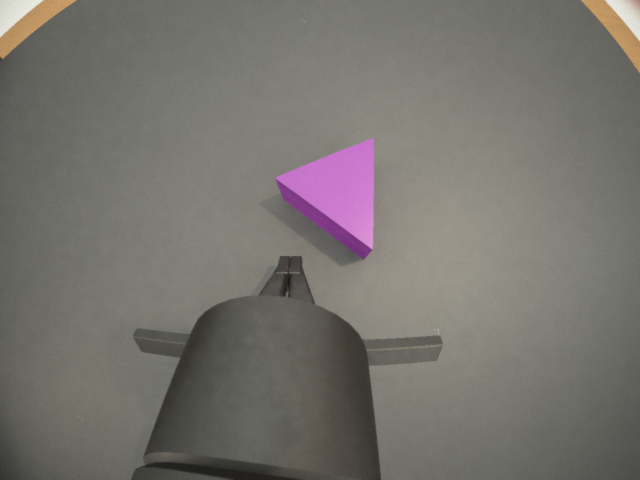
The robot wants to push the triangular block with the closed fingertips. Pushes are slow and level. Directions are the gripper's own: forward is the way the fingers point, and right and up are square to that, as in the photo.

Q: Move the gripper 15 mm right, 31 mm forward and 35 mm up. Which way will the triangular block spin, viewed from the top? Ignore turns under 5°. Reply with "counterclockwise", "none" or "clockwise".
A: clockwise

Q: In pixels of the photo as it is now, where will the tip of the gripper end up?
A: (317, 187)

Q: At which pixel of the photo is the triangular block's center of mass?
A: (339, 196)
